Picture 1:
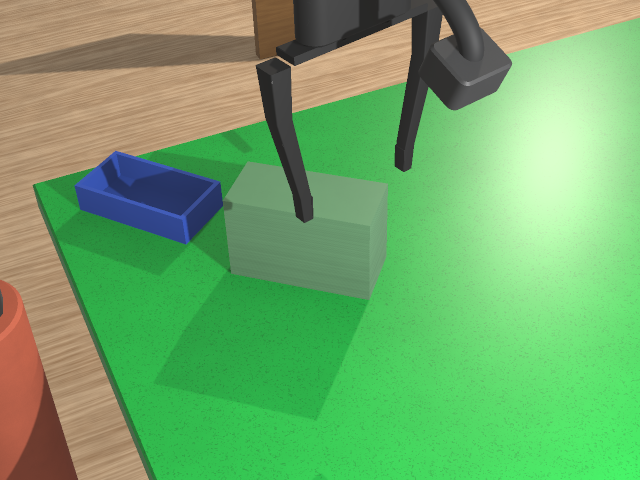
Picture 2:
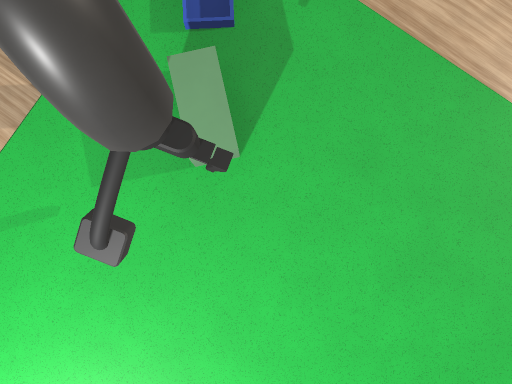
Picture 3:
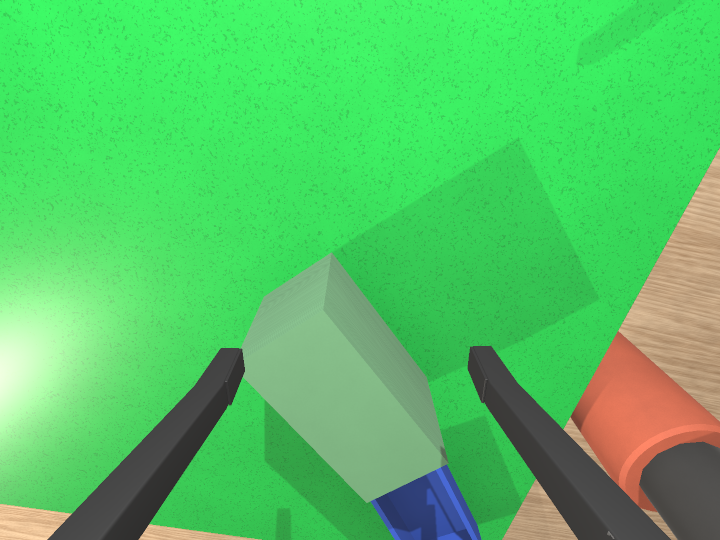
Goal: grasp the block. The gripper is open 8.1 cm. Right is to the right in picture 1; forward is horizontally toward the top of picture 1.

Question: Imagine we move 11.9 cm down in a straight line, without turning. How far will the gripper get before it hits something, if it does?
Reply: About 11.3 cm
